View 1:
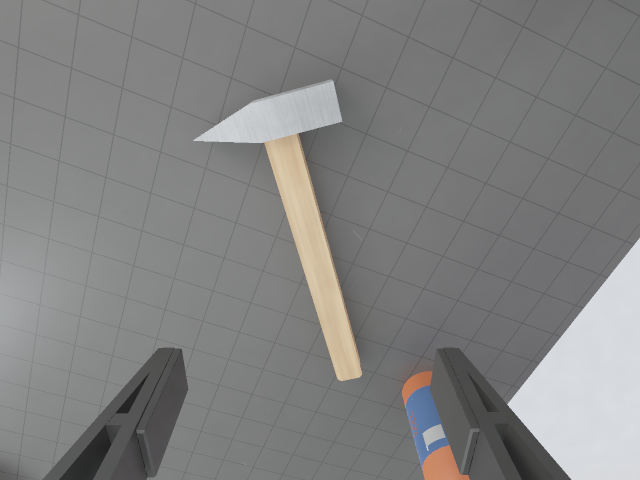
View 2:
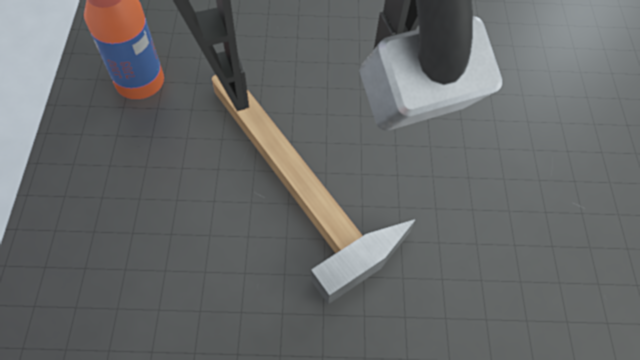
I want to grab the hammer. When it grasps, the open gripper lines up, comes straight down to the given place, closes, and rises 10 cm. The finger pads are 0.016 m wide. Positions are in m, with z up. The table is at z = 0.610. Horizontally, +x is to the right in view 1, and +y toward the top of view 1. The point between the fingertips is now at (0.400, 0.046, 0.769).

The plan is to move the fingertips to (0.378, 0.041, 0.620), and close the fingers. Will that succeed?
Yes.
